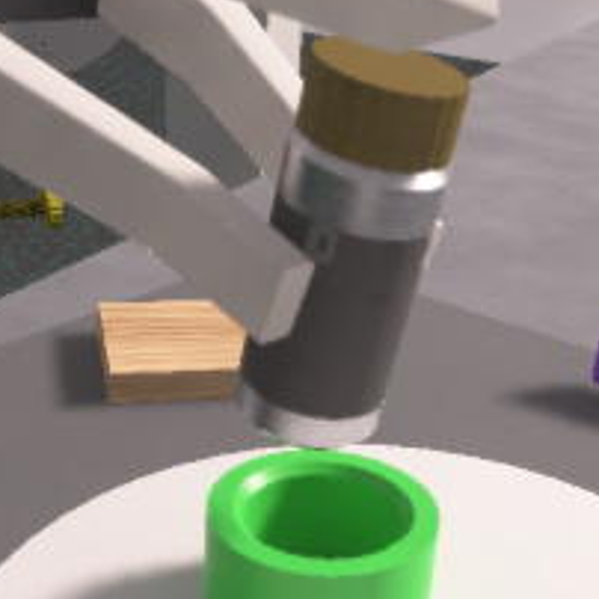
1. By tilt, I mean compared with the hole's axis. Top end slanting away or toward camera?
toward
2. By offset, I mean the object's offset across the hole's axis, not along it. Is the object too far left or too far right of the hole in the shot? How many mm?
Left, 4.9 mm
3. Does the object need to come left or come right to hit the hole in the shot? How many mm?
Right, 4.9 mm
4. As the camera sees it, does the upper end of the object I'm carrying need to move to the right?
No
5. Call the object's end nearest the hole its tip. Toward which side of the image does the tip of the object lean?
Left
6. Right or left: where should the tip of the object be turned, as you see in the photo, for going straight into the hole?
right
